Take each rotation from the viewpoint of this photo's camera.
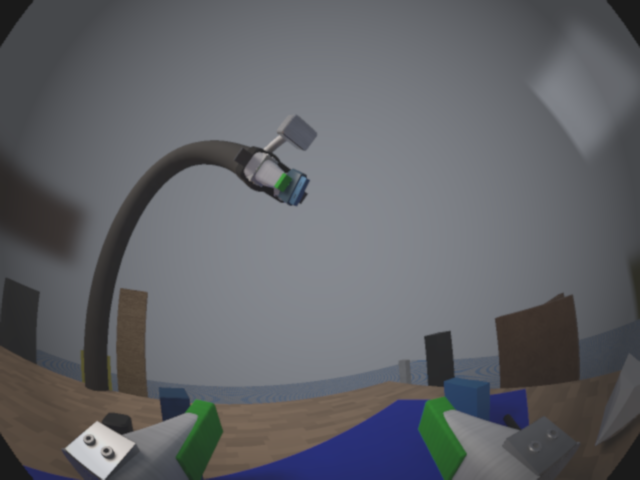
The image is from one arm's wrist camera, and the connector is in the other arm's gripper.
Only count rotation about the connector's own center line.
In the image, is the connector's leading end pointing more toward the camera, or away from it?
toward

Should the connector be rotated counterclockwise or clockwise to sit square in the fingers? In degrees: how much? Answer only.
clockwise, 10 deg

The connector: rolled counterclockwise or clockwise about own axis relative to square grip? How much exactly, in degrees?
counterclockwise, 10 deg
